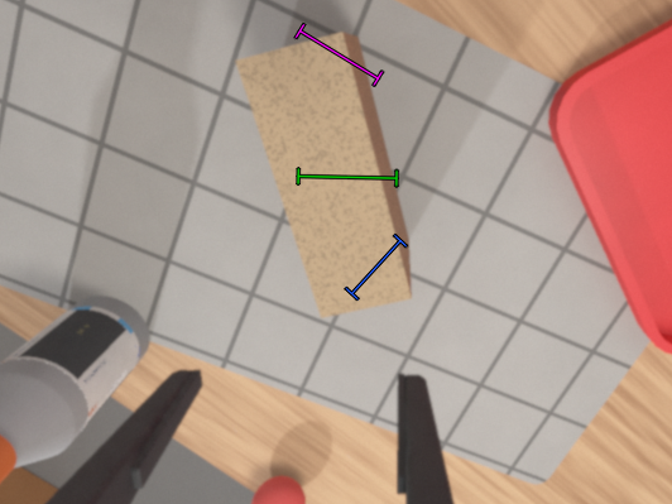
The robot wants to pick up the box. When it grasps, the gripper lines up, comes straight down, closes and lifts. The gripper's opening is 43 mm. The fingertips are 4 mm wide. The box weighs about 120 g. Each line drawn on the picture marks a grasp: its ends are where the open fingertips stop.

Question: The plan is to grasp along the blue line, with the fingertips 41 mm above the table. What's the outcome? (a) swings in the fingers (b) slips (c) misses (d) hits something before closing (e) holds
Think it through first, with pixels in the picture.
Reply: Open fingertips: (351, 293) and (400, 240)
Way in: a finger hits the box at (404, 272).
Answer: d
